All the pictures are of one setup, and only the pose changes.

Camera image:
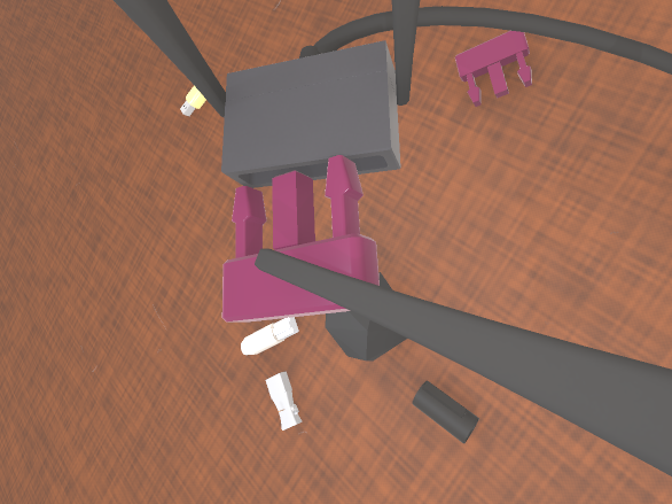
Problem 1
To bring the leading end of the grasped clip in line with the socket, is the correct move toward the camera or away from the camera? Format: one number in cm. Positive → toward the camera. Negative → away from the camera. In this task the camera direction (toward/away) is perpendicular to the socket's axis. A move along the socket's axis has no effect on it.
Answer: 0.2

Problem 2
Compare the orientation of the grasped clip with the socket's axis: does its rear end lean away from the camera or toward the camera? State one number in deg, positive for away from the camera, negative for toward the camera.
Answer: -0.8

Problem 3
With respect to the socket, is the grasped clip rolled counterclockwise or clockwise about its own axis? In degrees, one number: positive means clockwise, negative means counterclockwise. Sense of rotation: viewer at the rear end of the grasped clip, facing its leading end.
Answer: -15.1

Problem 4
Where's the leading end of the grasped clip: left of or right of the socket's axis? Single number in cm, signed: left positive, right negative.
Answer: 0.5

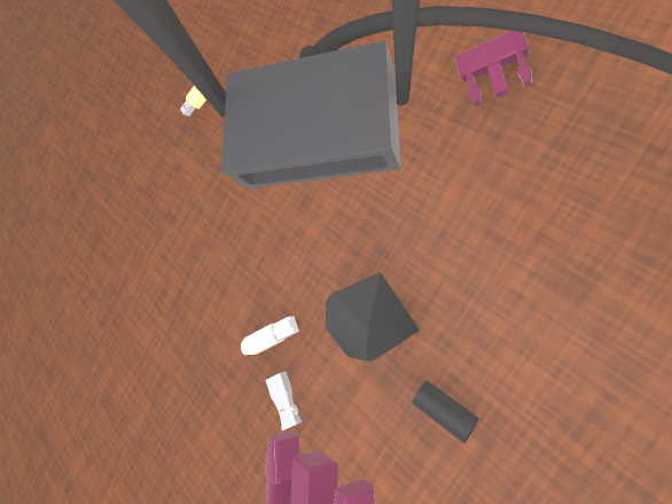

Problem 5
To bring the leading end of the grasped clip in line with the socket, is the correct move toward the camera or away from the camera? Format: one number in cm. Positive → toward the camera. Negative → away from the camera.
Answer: 0.2

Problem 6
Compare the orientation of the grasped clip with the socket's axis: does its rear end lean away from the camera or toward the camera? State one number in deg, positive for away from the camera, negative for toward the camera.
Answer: 7.9

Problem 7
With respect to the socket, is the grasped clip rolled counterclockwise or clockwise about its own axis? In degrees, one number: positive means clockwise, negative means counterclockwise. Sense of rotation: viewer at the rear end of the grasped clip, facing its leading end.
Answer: -38.6

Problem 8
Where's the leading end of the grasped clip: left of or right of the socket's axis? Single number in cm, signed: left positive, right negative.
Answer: -0.1

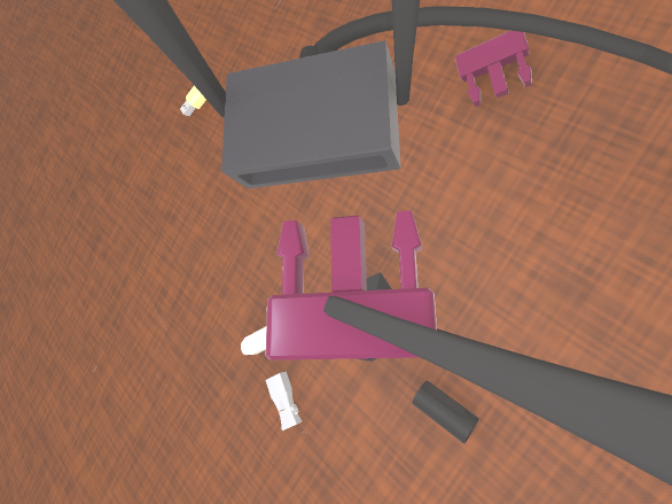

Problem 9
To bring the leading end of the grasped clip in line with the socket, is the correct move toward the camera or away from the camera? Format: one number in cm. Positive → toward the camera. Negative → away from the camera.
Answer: 0.6

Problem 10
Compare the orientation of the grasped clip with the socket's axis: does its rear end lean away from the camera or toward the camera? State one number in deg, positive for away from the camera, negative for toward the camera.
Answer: 0.0

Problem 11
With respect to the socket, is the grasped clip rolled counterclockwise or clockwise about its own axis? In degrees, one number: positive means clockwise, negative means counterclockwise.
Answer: 3.6

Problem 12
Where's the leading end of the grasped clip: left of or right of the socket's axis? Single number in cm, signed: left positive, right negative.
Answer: -0.9

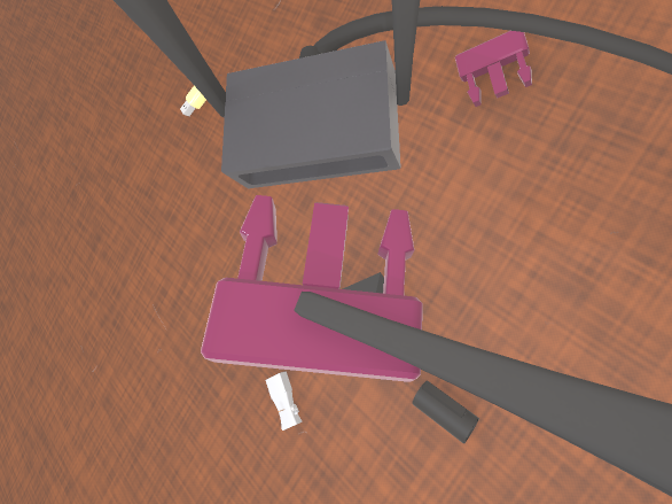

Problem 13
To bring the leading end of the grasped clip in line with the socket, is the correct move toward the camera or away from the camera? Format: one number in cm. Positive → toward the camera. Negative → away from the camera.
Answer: -0.8

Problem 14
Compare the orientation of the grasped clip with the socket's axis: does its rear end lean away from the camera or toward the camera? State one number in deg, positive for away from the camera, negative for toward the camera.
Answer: -8.9

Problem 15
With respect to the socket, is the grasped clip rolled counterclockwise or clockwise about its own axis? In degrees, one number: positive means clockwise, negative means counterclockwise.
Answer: 17.9

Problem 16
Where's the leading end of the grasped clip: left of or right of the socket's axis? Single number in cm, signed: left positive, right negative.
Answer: -0.5

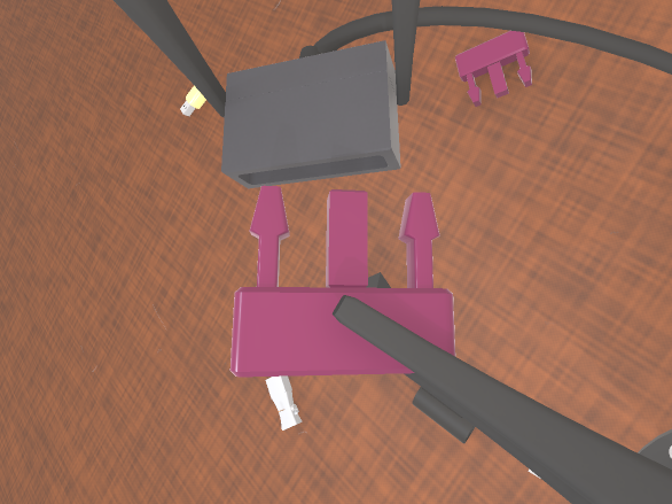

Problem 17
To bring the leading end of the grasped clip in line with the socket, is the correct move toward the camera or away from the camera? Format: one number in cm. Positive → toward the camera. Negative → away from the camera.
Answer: -1.8

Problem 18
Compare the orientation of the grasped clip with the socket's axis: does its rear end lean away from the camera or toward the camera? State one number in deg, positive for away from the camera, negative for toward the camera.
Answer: 3.7

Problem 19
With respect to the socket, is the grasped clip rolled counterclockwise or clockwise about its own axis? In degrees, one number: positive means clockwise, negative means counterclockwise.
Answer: 23.8

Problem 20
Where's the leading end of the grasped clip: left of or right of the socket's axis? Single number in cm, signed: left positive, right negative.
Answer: -0.8

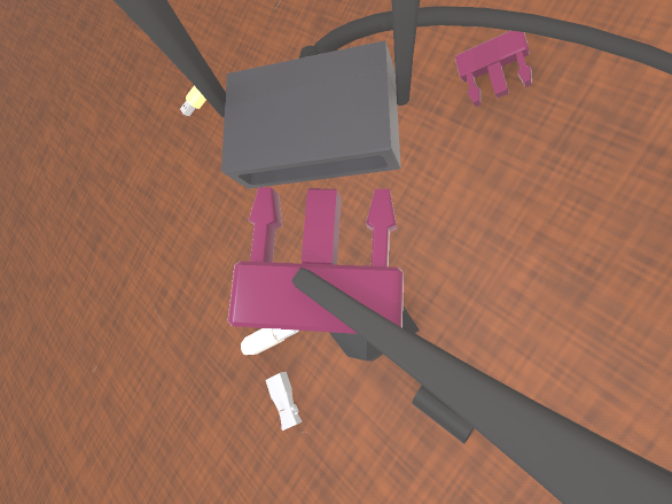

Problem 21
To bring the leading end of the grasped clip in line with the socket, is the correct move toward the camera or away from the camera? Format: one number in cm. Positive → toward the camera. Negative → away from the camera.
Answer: 0.3

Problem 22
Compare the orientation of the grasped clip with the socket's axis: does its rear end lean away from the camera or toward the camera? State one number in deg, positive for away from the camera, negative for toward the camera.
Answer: 2.3

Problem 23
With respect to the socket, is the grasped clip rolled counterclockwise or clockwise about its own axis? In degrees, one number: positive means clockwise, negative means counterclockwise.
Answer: 8.0

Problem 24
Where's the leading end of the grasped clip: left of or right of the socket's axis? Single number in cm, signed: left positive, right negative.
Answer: -0.3

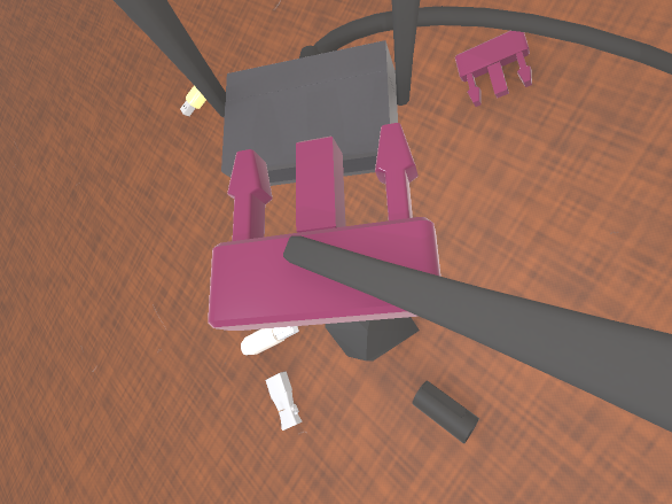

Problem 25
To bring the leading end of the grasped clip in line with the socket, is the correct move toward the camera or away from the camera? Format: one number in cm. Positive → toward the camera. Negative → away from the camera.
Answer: -2.1

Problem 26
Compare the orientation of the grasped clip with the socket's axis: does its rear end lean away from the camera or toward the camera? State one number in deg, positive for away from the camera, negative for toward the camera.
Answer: -4.6

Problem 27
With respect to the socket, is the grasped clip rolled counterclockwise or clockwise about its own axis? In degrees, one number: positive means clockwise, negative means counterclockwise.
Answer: 1.7

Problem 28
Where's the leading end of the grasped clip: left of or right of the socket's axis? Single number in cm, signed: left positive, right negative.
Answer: -0.2

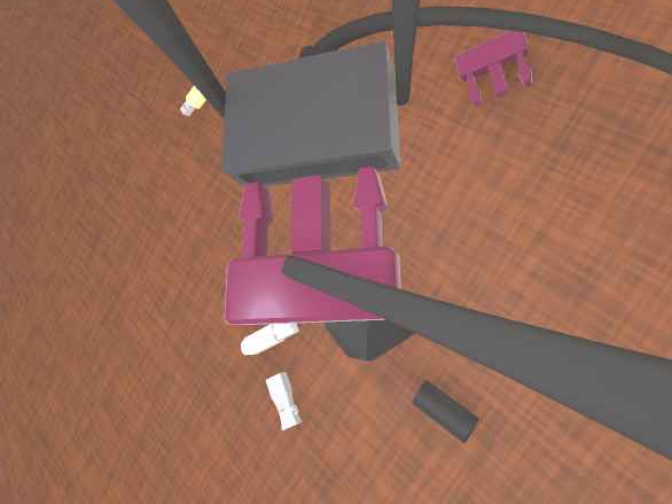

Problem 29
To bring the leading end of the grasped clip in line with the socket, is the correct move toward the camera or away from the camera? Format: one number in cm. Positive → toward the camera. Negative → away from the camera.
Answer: 0.0

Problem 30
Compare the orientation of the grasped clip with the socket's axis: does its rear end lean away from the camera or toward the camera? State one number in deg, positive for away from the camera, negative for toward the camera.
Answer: 0.0

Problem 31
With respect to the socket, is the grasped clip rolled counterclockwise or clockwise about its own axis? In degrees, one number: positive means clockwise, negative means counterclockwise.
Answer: 0.0

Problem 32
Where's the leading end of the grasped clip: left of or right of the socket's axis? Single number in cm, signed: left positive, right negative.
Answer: 0.0
